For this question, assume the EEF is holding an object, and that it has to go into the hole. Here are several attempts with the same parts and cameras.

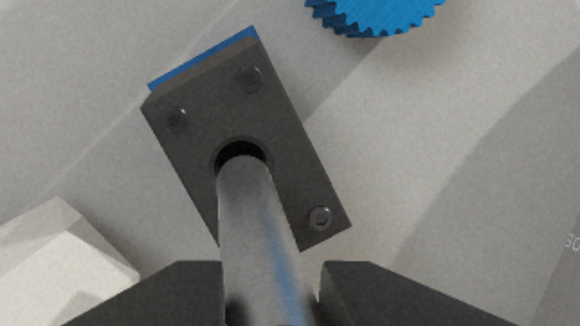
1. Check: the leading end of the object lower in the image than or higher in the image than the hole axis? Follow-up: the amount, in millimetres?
0.0 mm
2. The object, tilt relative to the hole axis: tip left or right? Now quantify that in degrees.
0°
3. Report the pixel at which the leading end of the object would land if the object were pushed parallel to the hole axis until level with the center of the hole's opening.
(241, 168)
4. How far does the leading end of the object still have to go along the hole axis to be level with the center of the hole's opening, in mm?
Can't tell exactly from nearly end-on: probably 0 to 16 mm. A look from the side would settle it.

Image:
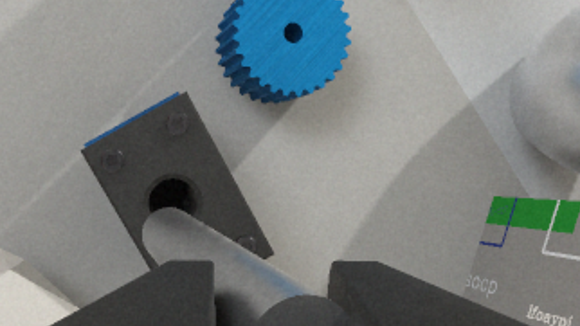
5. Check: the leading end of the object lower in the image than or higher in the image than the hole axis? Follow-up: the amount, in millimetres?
Lower, 3.1 mm
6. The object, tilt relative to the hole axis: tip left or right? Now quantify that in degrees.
Left, 6°
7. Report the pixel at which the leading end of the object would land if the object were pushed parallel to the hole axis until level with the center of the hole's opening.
(163, 216)
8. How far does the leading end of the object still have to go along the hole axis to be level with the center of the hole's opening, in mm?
Can't tell exactly from nearly end-on: probably 15 to 33 mm. A look from the side would settle it.

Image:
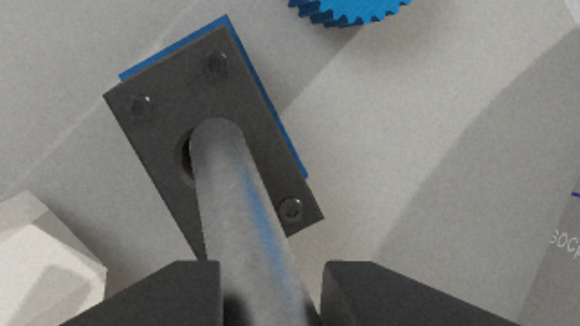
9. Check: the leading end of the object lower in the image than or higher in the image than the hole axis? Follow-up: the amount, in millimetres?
Higher, 4.3 mm
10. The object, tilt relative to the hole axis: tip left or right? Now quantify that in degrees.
Left, 4°
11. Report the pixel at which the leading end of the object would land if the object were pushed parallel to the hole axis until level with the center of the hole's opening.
(216, 137)
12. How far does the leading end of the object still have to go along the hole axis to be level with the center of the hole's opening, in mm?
Can't tell exactly from nearly end-on: probably 0 to 12 mm. A look from the side would settle it.

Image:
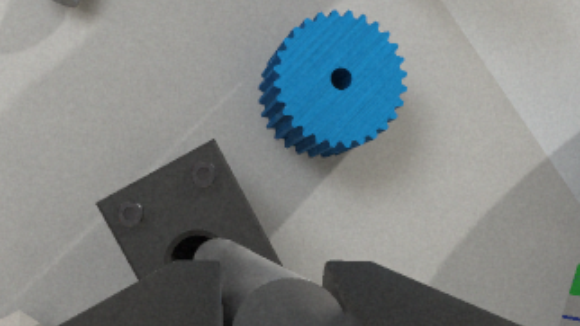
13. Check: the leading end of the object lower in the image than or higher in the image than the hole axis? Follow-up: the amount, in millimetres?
Higher, 0.4 mm
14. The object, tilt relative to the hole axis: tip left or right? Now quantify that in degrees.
Left, 4°
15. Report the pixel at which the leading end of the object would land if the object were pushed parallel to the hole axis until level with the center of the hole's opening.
(218, 261)
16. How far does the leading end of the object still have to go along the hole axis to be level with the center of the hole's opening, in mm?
Can't tell exactly from nearly end-on: probably 0 to 10 mm. A look from the side would settle it.

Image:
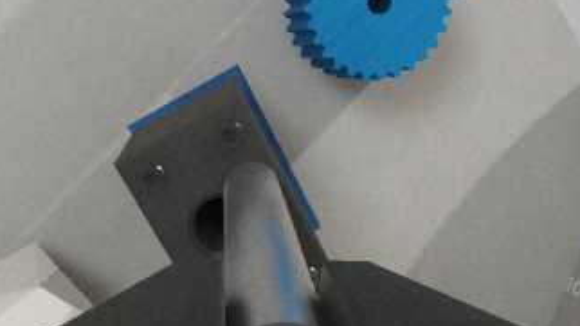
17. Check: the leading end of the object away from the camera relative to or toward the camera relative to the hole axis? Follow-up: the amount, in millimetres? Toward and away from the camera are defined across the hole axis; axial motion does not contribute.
Toward, 7.3 mm
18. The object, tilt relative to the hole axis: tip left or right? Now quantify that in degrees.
Right, 1°
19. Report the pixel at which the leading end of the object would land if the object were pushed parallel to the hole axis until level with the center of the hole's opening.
(251, 187)
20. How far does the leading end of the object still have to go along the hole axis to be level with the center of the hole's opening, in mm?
0.9 mm

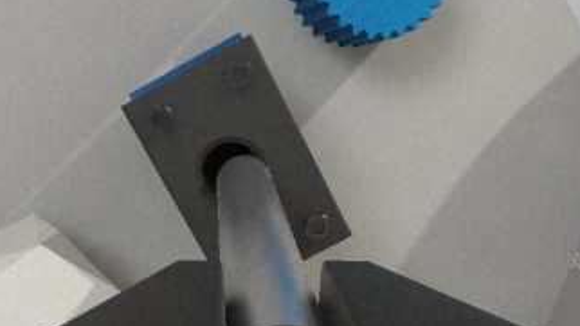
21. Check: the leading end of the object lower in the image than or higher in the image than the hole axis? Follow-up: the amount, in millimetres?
Lower, 1.8 mm
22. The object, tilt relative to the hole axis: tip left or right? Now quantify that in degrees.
Right, 1°
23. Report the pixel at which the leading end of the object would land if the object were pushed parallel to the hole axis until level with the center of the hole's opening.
(243, 181)
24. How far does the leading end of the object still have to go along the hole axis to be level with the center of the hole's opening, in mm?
Can't tell exactly from nearly end-on: probably 0 to 4 mm. A look from the side would settle it.

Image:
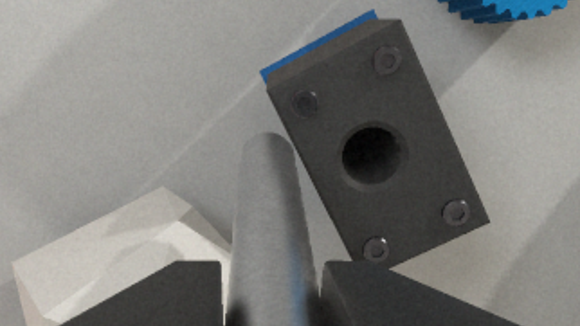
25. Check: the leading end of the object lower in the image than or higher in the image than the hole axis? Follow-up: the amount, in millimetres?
Higher, 0.3 mm
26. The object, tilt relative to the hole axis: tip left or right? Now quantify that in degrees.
Left, 1°
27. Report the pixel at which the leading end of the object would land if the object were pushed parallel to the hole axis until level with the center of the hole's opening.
(267, 154)
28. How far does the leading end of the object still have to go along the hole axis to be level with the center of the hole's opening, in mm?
Can't tell exactly from nearly end-on: probably 0 to 8 mm. A look from the side would settle it.

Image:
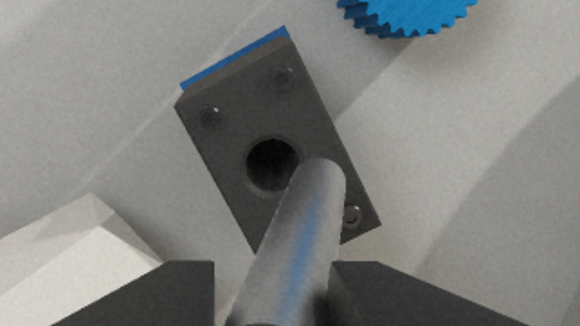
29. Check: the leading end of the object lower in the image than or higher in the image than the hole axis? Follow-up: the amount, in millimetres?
Lower, 0.1 mm
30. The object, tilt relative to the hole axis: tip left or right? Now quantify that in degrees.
Right, 10°
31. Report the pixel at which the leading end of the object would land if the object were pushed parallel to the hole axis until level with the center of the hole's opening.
(310, 167)
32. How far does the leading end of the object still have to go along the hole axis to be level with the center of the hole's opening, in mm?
Can't tell exactly from nearly end-on: probably 3 to 19 mm. A look from the side would settle it.
